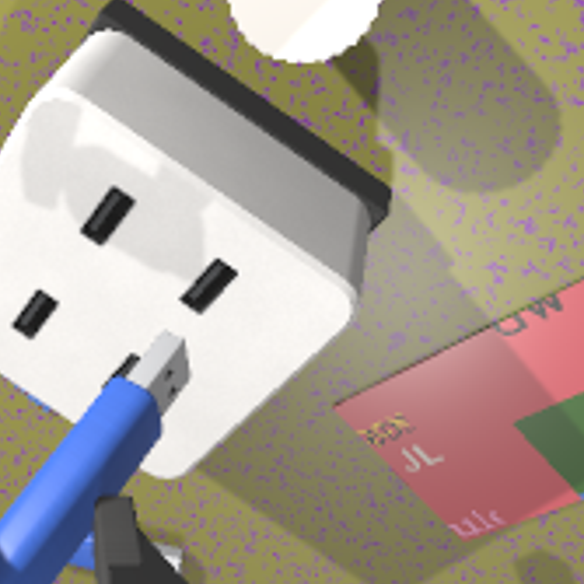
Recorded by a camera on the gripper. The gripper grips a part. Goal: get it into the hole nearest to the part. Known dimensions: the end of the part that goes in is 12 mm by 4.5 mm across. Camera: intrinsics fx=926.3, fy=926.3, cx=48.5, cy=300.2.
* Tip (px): (177, 353)
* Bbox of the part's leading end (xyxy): [163, 328, 192, 377]
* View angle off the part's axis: 64 degrees
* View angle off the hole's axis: 34 degrees
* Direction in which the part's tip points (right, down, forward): [0.60, -0.69, 0.40]
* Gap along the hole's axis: 17.7 mm
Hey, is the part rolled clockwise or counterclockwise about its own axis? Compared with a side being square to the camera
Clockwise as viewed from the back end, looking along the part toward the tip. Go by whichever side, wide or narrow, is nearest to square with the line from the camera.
Counterclockwise
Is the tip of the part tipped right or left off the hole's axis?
Right
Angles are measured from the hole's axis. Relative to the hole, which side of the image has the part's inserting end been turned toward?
Right
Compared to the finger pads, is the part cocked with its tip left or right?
Right
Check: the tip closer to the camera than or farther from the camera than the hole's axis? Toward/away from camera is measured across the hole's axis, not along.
Farther
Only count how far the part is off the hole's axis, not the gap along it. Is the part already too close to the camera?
No
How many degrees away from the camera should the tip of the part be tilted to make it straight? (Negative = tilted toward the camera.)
24°
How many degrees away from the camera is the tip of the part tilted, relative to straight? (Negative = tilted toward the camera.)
-24°
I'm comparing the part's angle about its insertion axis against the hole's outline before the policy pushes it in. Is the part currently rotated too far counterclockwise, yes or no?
Yes.
